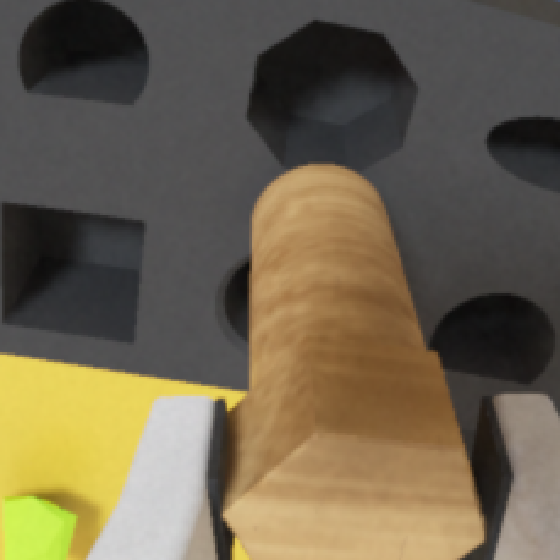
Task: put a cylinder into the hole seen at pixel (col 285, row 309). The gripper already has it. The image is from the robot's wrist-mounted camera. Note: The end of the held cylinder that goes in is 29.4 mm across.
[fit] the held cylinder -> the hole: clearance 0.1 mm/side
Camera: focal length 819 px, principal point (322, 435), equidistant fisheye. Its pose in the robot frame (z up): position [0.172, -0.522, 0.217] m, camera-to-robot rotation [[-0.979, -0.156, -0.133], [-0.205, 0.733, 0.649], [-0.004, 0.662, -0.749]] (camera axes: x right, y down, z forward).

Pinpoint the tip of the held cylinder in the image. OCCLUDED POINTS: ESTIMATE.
(318, 221)
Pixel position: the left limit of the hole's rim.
(223, 306)
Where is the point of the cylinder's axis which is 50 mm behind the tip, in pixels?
(337, 359)
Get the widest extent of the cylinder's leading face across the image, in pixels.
116 px
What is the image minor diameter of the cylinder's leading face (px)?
100 px
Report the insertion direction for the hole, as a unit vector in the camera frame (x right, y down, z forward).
[0.00, -0.66, 0.75]
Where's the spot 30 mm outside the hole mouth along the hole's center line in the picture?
(279, 386)
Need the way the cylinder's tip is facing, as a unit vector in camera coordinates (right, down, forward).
[-0.07, -0.68, 0.73]
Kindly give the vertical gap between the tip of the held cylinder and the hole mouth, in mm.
3 mm
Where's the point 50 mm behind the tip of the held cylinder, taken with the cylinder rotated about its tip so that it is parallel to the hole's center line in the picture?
(316, 354)
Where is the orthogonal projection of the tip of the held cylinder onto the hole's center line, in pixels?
(284, 315)
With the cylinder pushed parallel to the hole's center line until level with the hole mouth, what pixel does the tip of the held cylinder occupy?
(319, 216)
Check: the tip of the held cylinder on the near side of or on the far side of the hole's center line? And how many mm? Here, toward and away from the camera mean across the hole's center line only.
Near side, 25 mm
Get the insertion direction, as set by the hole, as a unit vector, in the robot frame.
[0.00, 0.00, -1.00]
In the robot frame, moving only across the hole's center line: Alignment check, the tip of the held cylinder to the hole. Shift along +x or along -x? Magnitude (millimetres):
+x, 3 mm
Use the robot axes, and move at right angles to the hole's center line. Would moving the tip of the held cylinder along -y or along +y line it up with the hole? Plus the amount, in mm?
+y, 26 mm
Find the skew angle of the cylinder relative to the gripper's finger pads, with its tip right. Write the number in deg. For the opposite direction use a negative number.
-3
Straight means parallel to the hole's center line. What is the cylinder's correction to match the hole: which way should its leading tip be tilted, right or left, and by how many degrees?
Right, 4 degrees
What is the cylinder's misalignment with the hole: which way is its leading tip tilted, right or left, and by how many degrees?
Left, 4 degrees
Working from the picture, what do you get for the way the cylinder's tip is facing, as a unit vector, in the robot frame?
[0.07, -0.01, -1.00]
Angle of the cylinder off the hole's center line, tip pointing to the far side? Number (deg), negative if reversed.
-1
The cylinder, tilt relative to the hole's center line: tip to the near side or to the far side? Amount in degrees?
Near side, 1 deg
